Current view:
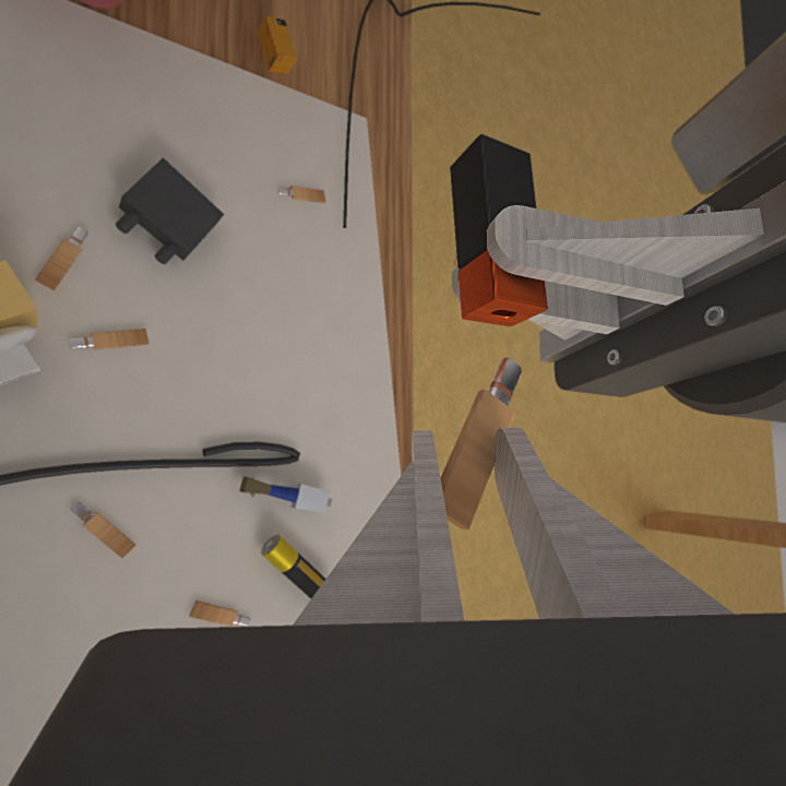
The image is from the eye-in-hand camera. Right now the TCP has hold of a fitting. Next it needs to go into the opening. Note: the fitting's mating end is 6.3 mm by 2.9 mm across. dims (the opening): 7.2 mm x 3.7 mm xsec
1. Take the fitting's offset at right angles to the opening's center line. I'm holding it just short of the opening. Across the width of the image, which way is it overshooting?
To the right.
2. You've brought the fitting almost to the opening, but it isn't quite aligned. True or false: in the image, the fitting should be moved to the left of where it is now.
True
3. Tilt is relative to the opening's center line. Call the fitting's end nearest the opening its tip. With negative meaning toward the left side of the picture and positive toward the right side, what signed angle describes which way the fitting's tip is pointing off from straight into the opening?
+22°
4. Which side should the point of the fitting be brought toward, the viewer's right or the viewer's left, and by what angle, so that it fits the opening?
The viewer's left, 22°
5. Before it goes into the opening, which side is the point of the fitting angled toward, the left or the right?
It's angled toward the right.
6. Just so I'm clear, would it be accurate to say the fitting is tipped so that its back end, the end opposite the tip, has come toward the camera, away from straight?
Yes
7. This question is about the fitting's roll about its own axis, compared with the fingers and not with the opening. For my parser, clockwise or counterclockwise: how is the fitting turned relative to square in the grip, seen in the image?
clockwise
